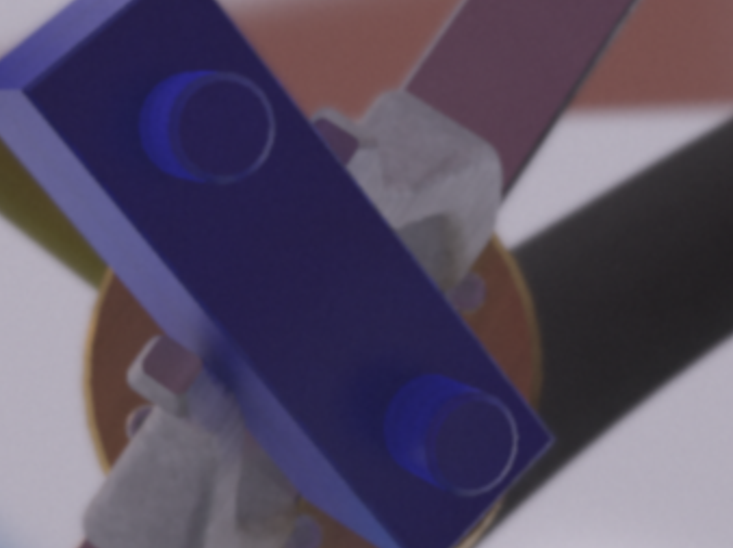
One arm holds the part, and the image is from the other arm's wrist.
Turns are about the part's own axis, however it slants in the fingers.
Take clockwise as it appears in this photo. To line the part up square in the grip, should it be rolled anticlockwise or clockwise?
anticlockwise
